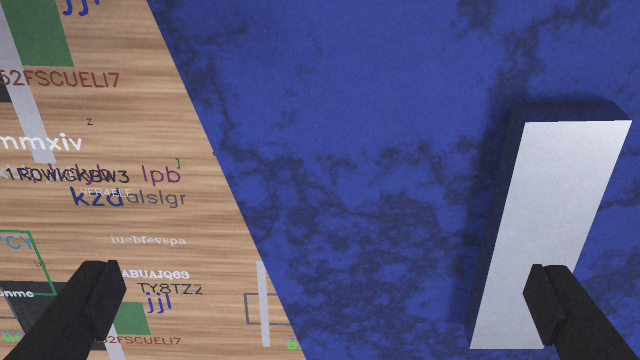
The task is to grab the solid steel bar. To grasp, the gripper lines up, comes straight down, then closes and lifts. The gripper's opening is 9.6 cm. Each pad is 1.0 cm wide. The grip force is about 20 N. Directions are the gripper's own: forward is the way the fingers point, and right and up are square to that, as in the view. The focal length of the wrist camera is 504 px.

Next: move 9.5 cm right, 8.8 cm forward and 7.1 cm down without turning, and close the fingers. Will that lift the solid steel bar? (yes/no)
yes

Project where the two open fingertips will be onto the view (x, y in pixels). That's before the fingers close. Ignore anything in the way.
(426, 240) and (636, 242)

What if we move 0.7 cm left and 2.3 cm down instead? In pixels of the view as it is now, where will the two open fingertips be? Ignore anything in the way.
(118, 333) and (480, 337)

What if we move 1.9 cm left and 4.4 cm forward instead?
(107, 167) and (418, 170)
